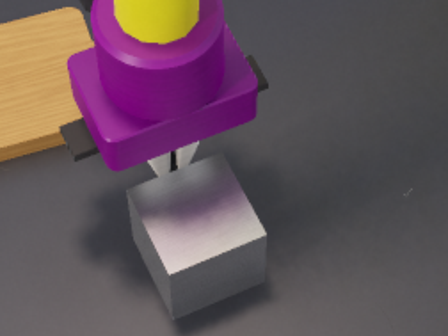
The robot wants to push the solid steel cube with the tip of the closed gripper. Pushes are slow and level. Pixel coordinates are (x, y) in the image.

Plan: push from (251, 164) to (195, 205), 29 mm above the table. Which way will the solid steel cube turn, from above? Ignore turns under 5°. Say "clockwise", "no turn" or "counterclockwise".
counterclockwise
